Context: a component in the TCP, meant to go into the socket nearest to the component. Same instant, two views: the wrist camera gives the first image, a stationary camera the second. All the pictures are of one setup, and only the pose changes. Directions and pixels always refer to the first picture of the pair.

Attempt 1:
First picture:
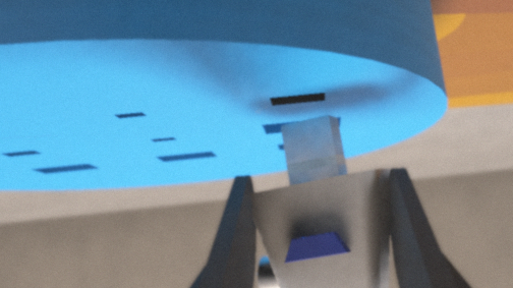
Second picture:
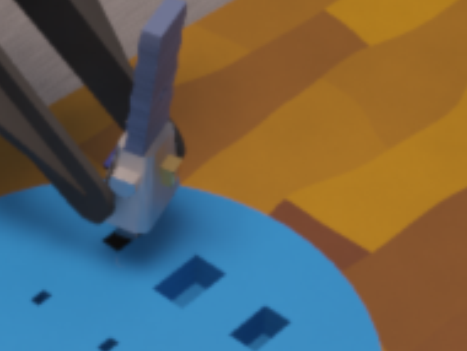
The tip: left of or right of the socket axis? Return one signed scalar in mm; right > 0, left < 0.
+2
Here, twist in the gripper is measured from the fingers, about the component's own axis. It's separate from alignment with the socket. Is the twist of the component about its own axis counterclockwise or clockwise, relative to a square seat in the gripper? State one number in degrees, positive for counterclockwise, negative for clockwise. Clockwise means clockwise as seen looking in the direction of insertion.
+19
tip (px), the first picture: (309, 121)
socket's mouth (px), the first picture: (298, 99)

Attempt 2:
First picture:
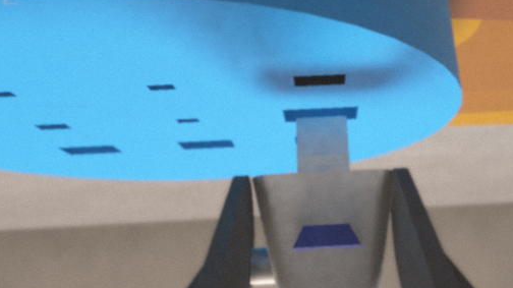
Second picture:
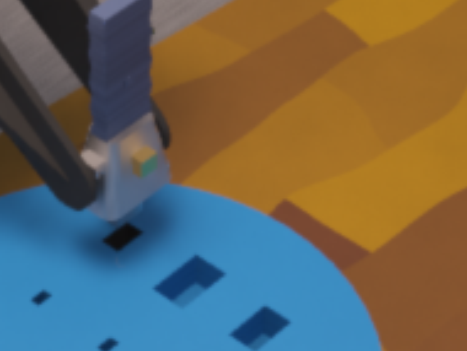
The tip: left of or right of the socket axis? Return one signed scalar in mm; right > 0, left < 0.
0
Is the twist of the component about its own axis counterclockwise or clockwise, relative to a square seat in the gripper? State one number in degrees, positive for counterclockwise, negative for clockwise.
0
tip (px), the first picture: (321, 120)
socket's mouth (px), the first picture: (319, 80)

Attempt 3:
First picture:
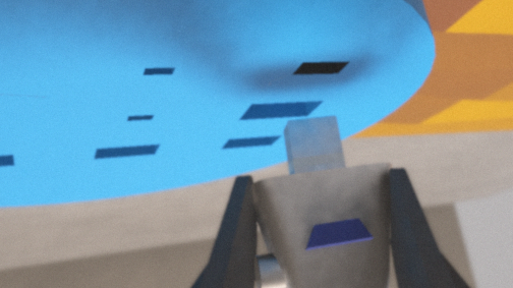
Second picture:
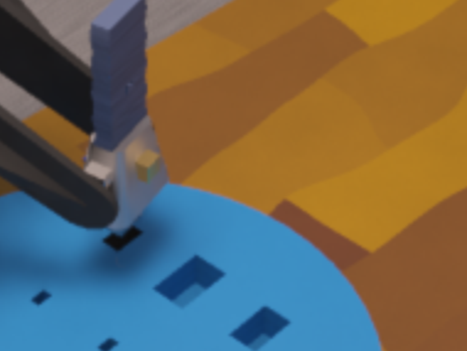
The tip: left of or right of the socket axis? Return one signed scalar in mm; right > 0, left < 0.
-4
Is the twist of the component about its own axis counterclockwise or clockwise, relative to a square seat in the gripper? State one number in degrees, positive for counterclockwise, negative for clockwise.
-12
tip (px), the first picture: (309, 122)
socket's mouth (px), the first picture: (321, 68)
